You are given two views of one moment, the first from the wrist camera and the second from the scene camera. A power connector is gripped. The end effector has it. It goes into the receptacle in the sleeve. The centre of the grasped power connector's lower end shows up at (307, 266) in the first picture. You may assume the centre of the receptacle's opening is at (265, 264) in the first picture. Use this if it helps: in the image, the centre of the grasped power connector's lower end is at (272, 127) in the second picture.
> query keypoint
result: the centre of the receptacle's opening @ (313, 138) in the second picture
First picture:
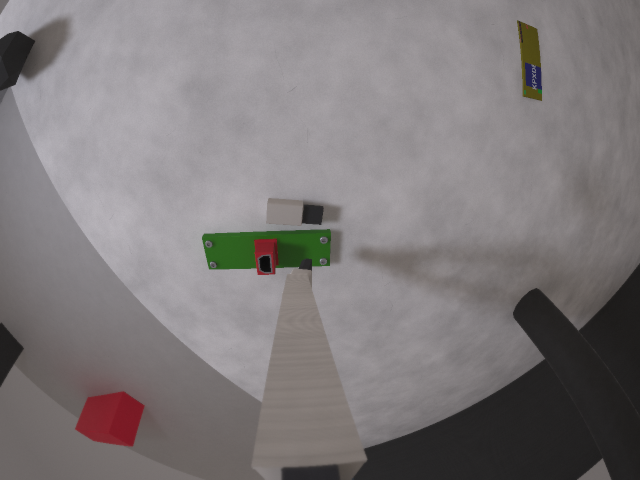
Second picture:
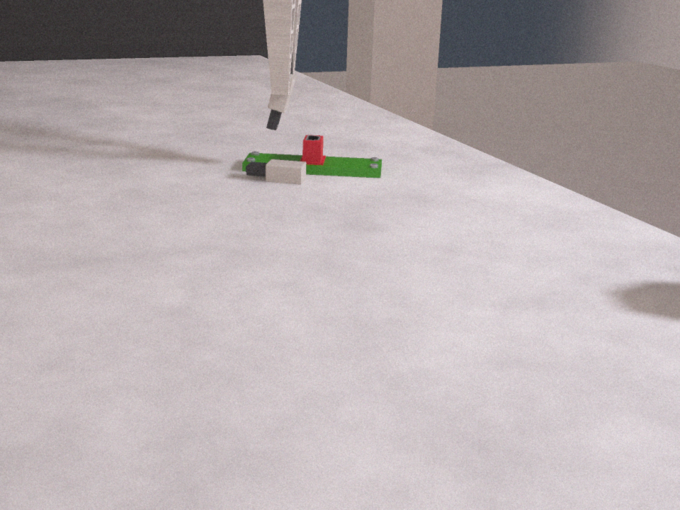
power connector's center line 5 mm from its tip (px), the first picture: (305, 270)
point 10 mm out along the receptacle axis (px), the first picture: (263, 272)
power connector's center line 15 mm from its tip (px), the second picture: (277, 108)
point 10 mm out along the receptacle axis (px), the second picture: (313, 124)
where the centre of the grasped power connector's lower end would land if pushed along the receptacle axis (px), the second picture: (272, 136)
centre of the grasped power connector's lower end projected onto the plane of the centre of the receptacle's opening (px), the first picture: (306, 261)
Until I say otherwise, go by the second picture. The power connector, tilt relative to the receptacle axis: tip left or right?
left
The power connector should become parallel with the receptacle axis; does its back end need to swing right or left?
left
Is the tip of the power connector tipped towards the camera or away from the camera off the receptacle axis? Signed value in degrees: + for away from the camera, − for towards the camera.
2
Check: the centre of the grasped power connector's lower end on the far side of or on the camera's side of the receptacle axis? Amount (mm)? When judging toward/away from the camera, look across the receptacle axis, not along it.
2 mm to the far side
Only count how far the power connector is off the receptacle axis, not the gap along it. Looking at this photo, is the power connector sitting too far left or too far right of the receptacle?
It's sitting too far left.
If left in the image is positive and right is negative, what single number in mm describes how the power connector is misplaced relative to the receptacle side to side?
+30 mm
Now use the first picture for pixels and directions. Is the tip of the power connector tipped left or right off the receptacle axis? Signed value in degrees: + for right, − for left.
15
